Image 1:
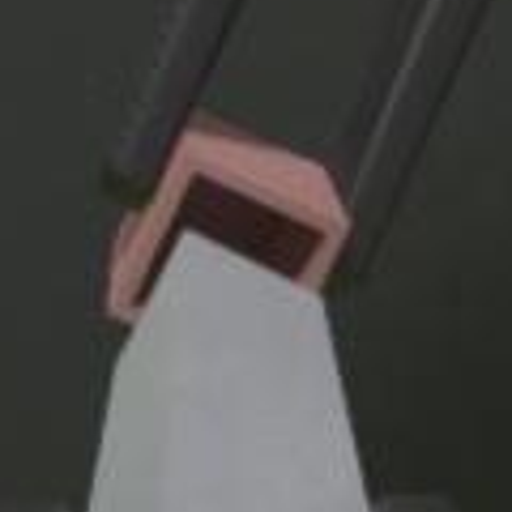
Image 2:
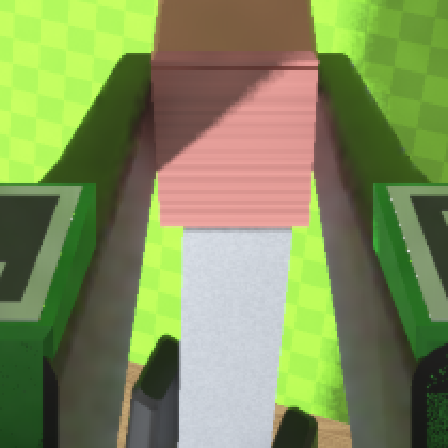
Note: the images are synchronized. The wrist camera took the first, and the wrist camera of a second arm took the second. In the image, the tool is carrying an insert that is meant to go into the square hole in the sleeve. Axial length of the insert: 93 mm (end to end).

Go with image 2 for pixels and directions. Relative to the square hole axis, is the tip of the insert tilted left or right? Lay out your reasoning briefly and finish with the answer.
Tip at [236, 178]
50 mm back along its center line: [226, 361]
If it were straight, that would be at [236, 361]
The difference has a component of 10.2 px left
At about 5.27 px/mm, that's 10.2 / 5.27 = 1.9 mm
Its back end leans asin(1.9 / 50) = 2° that way, so its tip points right
Final answer: right
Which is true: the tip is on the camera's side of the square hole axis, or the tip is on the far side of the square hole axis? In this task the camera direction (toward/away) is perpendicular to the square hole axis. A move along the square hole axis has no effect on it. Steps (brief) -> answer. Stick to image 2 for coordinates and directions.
Image 2: tip at [236, 178], square hole at [234, 160]
Image 1: tip at [218, 328], square hole at [229, 269]
Let g be the gap along the axis, d the offset away from image 2's camera, and s the offset to the right in image 2
s ≈ 0.4 mm
In image 2 it looks 2.6 mm out along the axis: 0.62 g - 0.78 d = 2.6
In image 1 it looks 6.2 mm out along the axis: 0.27 g + 0.8 d + 0.54 s = 6.2
Solving: g = 9.5 mm, d = 4.3 mm
Final answer: far side
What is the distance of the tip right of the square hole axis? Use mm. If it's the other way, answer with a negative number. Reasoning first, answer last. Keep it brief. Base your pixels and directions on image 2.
Tip at [236, 178], square hole at [234, 160]
Gap along the axis ≈ 9.5 mm
Pushed straight in, it lands at [236, 136]
Its miss has a component of 2.2 px right
Scale that way ≈ 6.3 px/mm
Offset = 2.2 / 6.3 = 0.3 mm
Final answer: 0.3
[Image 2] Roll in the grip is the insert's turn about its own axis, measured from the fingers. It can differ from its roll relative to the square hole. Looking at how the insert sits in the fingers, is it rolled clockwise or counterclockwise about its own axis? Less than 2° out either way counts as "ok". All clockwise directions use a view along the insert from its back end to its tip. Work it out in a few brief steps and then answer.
Across its tip, its midline runs from [190, 177] to [282, 178]
Square in the fingers, that would run from [196, 159] to [279, 197]
So it's rolled about 27° clockwise
Final answer: clockwise
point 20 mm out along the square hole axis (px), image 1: [236, 321]
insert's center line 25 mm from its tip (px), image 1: [219, 403]
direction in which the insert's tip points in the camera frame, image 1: [-0.02, 0.00, 1.00]
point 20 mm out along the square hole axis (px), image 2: [234, 245]
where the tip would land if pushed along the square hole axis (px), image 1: [216, 303]
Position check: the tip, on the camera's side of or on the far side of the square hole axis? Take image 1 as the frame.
far side
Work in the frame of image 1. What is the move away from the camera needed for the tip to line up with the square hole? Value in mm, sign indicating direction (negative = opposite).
-3.8
